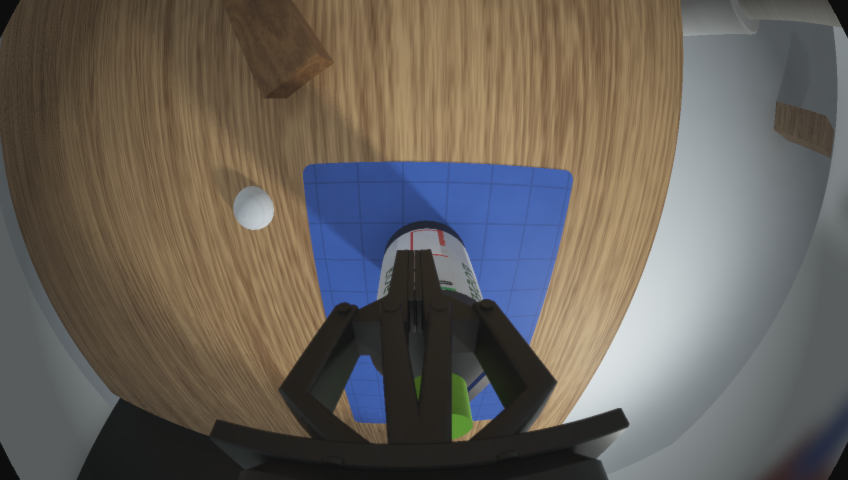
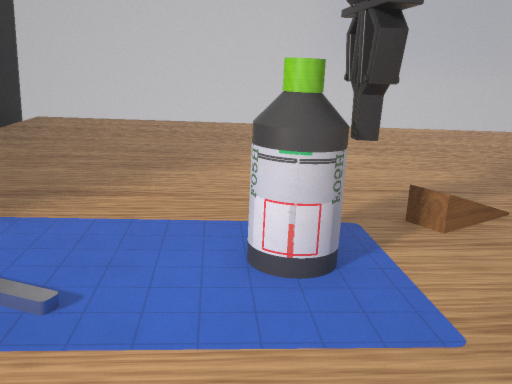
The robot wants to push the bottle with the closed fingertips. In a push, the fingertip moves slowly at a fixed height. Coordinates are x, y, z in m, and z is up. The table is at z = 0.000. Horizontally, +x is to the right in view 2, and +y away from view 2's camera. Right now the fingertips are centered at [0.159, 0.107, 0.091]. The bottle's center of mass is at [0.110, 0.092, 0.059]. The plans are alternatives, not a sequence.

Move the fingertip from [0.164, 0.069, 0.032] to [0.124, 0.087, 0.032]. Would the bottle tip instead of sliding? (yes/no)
no

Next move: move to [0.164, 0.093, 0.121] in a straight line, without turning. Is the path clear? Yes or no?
Yes
